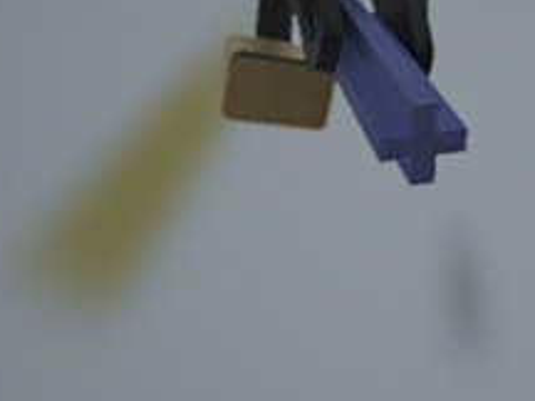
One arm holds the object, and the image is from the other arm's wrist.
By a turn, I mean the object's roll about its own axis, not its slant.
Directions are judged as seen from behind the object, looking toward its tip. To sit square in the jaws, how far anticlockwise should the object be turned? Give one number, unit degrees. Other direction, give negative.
14
